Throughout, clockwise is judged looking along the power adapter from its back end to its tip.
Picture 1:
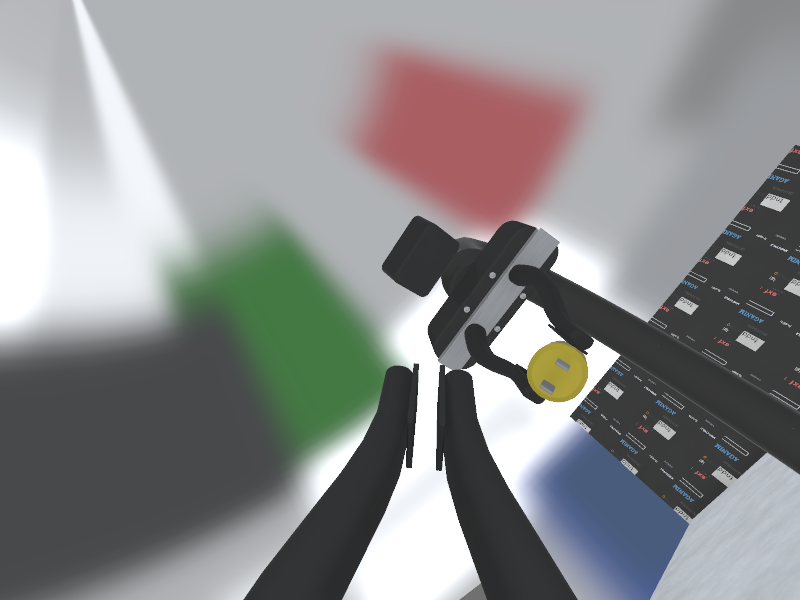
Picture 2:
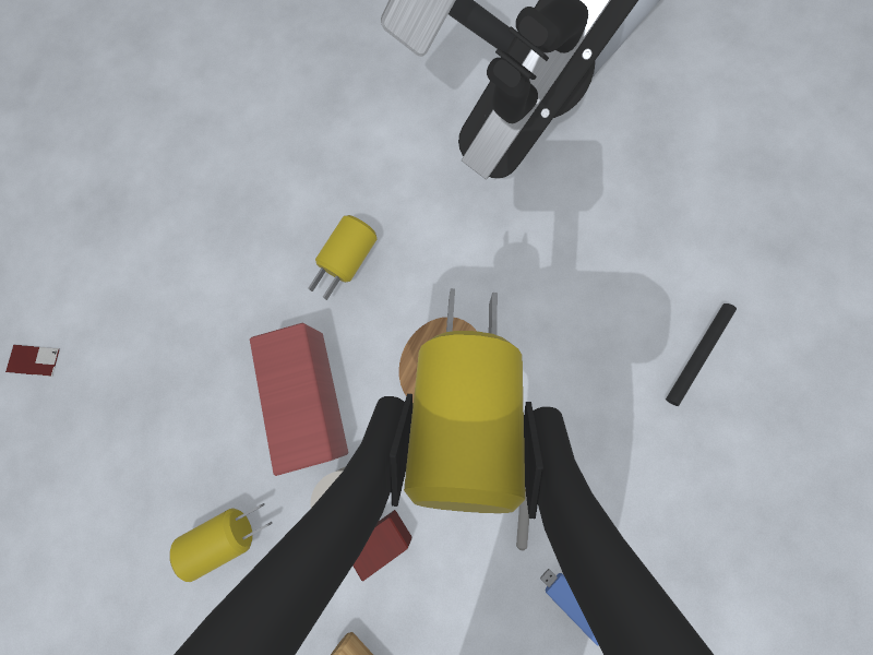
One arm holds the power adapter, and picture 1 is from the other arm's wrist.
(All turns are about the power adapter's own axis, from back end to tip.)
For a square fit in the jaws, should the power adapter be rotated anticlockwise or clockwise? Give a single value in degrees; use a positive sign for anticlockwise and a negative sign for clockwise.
+5.7

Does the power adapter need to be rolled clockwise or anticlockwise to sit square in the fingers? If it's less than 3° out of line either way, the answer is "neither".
anticlockwise
